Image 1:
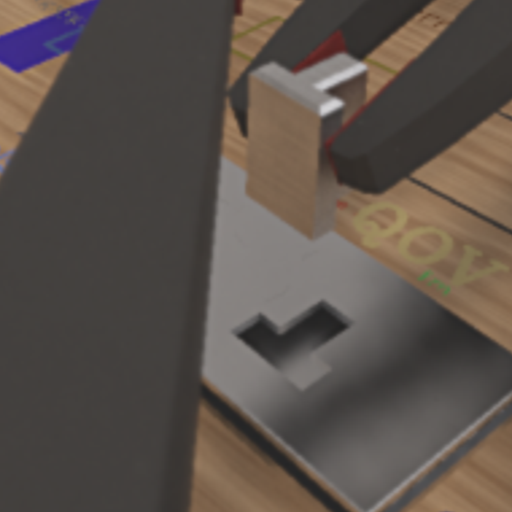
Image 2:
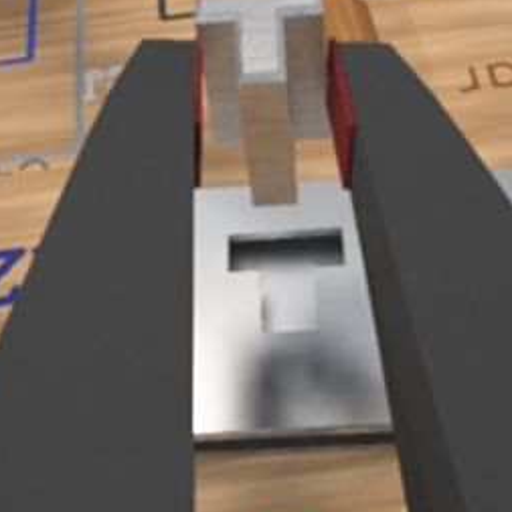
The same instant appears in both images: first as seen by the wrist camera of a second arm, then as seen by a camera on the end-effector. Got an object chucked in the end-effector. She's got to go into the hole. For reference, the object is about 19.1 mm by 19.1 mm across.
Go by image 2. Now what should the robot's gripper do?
It's lined up and straight, so push it straight in.
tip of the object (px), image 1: [312, 202]
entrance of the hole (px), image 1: [303, 334]
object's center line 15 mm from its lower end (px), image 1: [316, 138]
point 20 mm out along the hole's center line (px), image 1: [307, 257]
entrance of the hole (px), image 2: [286, 279]
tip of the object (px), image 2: [273, 163]
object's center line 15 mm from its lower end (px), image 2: [266, 100]
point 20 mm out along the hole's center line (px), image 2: [279, 211]
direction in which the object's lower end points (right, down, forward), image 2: [0.12, 0.70, 0.70]
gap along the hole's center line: 33 mm
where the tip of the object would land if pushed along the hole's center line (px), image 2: [287, 281]
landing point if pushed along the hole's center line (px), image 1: [304, 333]
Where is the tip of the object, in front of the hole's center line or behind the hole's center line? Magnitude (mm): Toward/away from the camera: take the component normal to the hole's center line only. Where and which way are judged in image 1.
0 mm
